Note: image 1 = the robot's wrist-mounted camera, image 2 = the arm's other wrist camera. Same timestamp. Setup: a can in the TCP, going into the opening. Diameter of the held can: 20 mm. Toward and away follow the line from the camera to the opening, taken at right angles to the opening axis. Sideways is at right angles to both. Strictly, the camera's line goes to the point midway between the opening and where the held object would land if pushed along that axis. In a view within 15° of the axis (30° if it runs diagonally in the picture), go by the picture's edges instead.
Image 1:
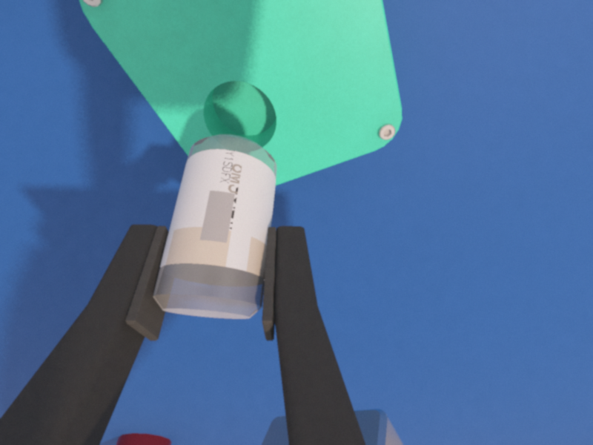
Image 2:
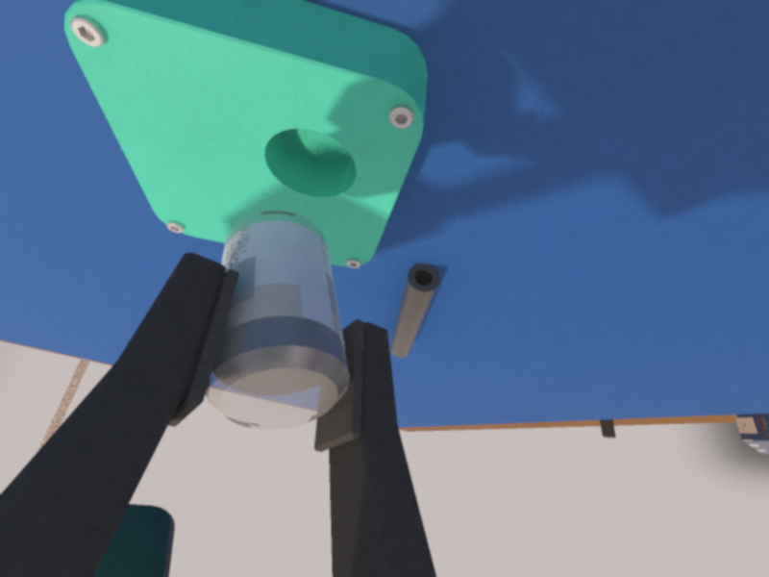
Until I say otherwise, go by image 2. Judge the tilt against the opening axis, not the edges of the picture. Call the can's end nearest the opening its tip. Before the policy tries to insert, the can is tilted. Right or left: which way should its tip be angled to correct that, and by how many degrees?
Right, 9.8 degrees
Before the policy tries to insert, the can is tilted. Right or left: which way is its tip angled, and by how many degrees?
Left, 9.8 degrees
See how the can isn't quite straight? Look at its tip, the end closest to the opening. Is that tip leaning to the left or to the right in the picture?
Left
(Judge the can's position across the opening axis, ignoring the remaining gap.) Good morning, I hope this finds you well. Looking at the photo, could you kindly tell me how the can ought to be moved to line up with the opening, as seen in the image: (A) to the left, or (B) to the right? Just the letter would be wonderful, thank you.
B
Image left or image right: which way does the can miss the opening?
Image left
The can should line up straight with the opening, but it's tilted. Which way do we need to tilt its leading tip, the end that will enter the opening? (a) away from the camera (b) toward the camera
b
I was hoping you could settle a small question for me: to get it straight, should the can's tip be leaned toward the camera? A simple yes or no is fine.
Yes
